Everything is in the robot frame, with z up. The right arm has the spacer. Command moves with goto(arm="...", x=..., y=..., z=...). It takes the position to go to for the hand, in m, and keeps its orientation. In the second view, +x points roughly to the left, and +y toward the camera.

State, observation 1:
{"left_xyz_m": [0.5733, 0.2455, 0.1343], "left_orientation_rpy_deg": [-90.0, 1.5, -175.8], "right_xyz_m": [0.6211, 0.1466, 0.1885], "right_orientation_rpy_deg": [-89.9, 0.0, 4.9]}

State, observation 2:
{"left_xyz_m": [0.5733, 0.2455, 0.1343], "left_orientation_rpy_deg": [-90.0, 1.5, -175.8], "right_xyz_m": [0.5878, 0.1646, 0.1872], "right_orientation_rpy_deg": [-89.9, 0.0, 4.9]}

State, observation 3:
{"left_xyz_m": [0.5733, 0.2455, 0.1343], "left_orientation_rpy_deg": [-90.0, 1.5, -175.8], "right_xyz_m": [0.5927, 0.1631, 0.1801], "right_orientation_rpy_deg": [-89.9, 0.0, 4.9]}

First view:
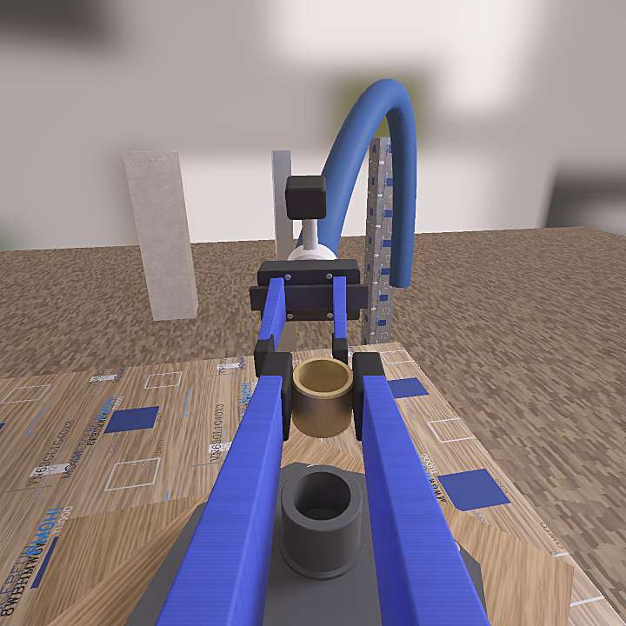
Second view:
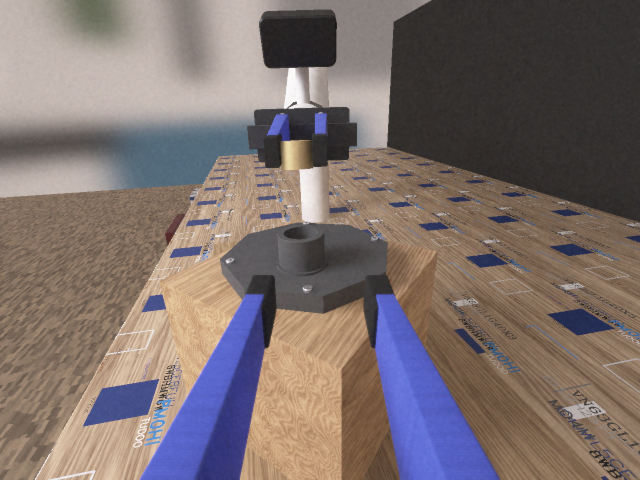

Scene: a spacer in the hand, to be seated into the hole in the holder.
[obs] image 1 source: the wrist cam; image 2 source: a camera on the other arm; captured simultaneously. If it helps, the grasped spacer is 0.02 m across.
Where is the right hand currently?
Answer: [0.5927, 0.1631, 0.1801]
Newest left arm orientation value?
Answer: [-90.0, 1.5, -175.8]
